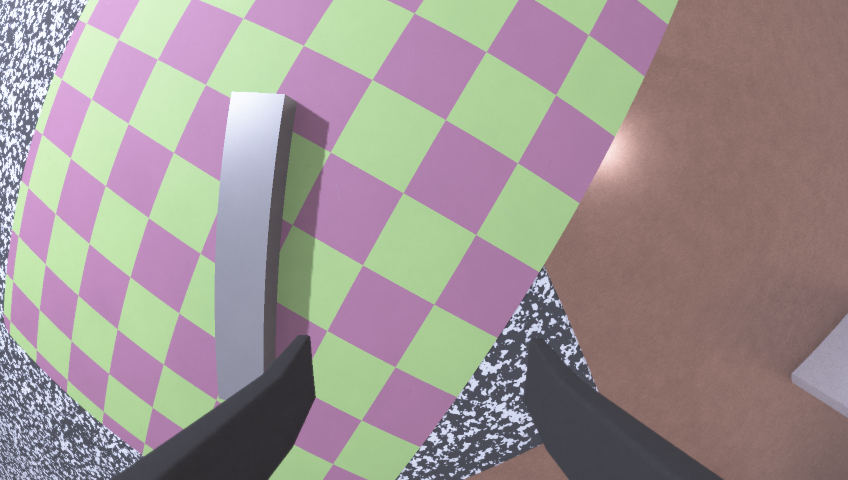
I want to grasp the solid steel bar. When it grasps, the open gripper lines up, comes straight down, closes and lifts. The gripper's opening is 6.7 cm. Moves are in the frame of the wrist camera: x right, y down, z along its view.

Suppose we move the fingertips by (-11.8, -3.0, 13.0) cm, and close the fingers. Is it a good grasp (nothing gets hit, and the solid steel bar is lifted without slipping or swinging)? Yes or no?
Yes

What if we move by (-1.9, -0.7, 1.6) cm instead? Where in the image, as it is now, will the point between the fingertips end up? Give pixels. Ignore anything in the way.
(364, 337)

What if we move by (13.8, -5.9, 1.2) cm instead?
(747, 197)

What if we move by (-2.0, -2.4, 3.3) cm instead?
(369, 282)

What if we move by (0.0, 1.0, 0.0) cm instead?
(420, 401)
